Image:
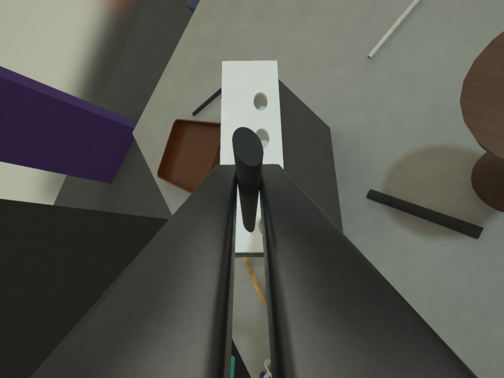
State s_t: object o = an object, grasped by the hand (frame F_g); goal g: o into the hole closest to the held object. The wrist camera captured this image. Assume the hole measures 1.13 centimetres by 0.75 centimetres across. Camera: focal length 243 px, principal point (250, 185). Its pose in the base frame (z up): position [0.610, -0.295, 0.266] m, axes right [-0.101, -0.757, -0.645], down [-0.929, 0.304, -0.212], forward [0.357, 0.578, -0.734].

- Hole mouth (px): (264, 225)
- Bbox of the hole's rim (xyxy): [258, 216, 270, 234]

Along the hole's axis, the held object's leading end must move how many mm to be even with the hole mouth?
Unclear when looking along the axis: probably 13 to 30 mm. A side view would settle it.
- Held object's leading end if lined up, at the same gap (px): (266, 221)
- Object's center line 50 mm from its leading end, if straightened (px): (248, 204)
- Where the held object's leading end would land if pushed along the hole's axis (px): (248, 227)

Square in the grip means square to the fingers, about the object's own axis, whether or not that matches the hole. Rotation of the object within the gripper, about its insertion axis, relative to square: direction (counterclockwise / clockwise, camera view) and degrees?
counterclockwise, 21°

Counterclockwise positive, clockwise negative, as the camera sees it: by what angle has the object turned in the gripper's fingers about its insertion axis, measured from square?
21°

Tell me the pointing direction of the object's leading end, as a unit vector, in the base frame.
[0.02, 0.65, -0.76]

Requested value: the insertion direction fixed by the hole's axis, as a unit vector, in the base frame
[0.07, 0.64, -0.76]

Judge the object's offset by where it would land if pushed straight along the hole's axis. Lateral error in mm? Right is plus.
-10.1 mm

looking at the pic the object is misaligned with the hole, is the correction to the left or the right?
to the right

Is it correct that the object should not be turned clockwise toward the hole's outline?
No

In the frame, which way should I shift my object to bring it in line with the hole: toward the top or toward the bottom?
top

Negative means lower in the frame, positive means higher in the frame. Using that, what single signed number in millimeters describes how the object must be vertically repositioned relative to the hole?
+1.4 mm

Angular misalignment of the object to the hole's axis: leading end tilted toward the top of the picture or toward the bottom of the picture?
Down

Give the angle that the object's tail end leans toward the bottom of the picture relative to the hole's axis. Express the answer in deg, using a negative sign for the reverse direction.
-3

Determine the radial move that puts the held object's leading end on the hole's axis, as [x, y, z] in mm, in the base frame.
[0.4, -7.8, -6.6]
